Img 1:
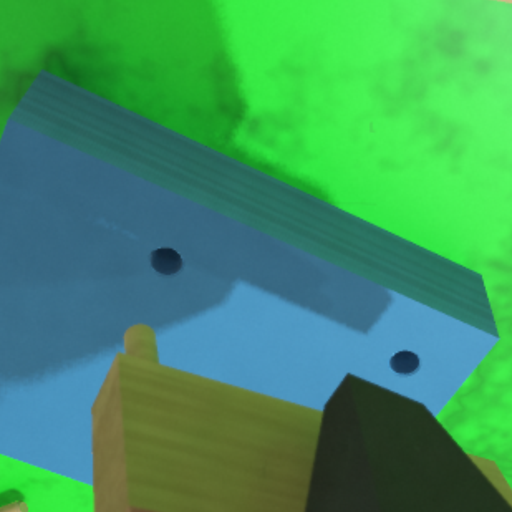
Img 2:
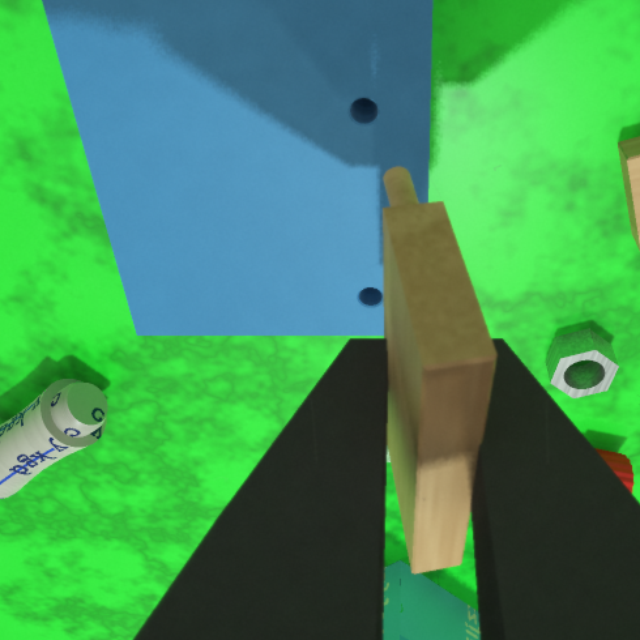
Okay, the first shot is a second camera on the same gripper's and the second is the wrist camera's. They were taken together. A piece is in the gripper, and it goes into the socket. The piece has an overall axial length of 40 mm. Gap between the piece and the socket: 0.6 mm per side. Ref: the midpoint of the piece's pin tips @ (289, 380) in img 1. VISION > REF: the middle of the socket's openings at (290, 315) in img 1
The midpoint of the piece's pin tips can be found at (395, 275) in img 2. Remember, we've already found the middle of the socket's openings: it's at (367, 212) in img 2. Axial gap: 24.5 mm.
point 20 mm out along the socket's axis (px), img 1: (287, 393)
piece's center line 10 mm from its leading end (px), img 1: (304, 422)
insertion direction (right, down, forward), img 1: [0.00, -0.55, 0.83]
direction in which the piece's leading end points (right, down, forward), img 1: [-0.22, -0.46, 0.86]
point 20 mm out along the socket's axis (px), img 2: (362, 272)
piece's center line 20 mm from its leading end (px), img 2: (417, 369)
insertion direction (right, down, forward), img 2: [0.00, -0.55, 0.83]
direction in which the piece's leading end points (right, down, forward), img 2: [-0.19, -0.67, 0.72]
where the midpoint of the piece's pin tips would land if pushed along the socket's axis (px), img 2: (396, 201)
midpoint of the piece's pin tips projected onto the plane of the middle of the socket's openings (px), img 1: (292, 283)

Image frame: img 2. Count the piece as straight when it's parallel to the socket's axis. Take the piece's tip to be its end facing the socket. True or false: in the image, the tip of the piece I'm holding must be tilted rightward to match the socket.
True

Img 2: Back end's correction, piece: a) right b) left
b

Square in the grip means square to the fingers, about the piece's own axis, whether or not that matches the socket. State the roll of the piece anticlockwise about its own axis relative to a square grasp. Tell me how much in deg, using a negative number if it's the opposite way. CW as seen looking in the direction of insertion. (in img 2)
-1

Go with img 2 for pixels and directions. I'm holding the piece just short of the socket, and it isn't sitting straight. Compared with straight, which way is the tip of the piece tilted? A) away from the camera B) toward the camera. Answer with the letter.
B

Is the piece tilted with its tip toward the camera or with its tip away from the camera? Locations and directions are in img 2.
It's tilted 8° with its tip toward the camera.

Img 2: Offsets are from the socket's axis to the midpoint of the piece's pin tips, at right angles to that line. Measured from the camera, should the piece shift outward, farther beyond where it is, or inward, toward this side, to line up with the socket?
Outward
